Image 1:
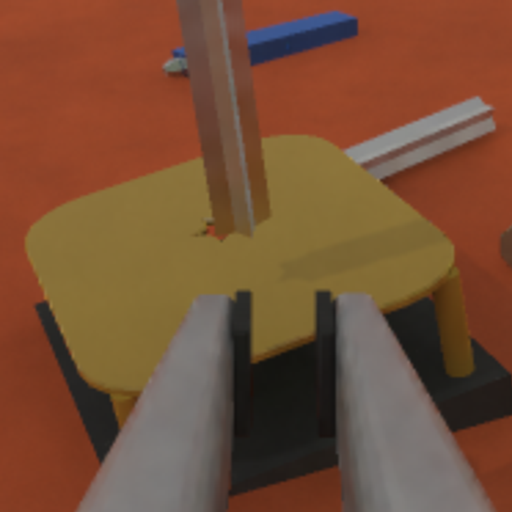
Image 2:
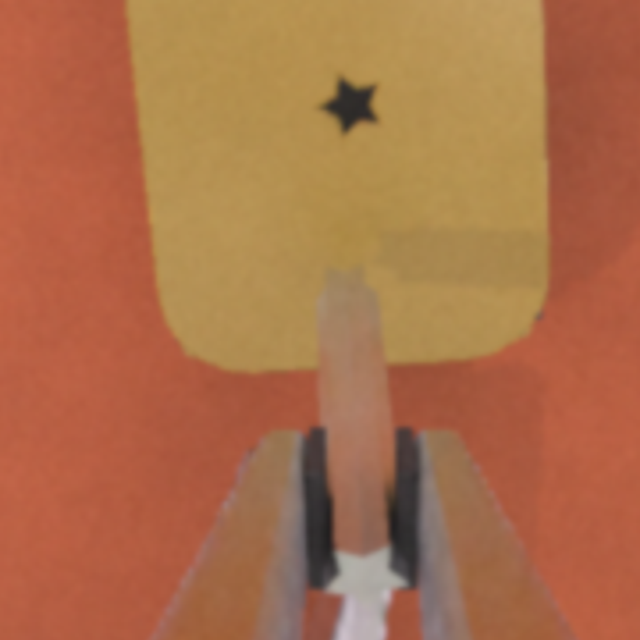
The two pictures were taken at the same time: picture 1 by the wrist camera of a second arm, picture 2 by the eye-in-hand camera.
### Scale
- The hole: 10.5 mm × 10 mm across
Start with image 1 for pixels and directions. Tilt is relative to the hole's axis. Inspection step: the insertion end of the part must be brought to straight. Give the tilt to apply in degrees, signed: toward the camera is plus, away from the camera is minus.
9.5°
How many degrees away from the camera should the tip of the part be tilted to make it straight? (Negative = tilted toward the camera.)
-9.5°
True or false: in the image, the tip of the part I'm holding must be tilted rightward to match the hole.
True
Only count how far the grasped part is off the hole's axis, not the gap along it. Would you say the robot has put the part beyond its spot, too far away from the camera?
No
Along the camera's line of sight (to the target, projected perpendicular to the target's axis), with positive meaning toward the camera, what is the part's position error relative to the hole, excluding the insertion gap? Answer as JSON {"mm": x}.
{"mm": 27.0}
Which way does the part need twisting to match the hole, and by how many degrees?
Clockwise, 19.6°
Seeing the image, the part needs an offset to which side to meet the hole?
The left
